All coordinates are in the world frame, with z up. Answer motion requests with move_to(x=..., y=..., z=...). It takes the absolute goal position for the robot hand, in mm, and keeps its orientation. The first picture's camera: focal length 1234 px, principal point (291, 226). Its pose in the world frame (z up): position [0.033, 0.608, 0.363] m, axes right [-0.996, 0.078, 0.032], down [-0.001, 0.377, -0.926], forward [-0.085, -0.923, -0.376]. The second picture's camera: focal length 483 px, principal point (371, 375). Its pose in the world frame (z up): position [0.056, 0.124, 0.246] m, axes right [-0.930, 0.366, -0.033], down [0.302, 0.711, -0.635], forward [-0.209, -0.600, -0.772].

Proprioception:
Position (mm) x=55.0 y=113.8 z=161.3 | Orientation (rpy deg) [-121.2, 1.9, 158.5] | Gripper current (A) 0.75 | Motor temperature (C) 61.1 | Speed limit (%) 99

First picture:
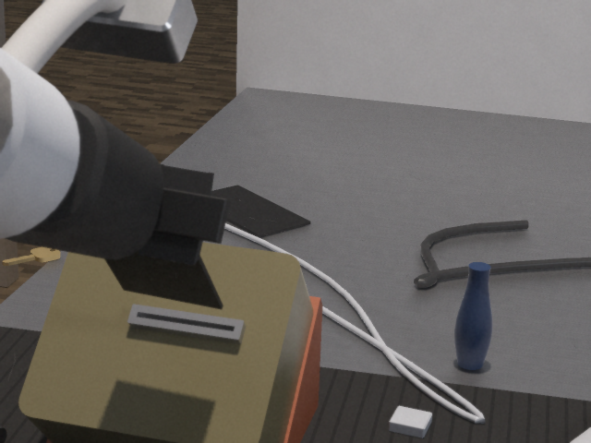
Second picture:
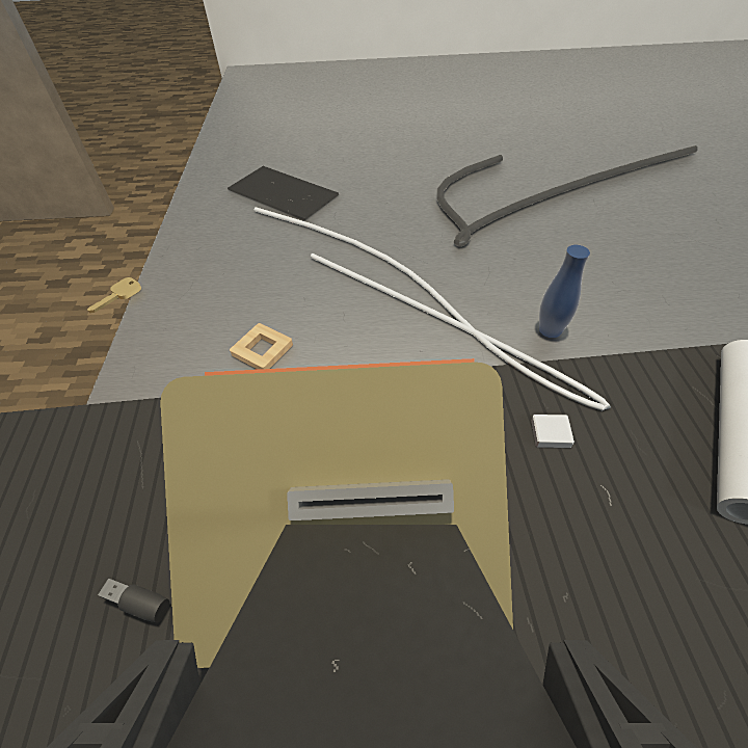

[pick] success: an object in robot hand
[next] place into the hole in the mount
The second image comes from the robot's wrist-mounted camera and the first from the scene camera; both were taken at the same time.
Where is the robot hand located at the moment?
x=55.0 y=113.8 z=161.3

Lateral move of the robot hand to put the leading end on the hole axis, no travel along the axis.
move_to(x=55.2, y=113.7, z=161.3)

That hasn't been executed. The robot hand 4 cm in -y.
move_to(x=55.0, y=73.8, z=161.3)
